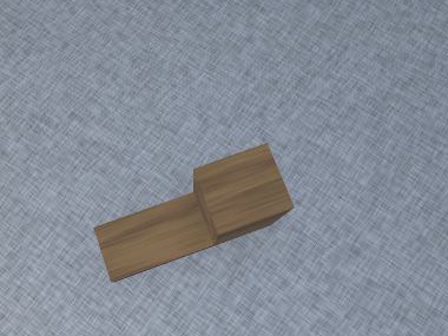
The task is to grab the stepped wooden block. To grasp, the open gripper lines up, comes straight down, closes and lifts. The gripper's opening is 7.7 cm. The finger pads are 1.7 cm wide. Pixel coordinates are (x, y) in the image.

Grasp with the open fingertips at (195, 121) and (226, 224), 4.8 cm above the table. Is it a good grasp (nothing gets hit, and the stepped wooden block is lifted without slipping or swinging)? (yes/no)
no
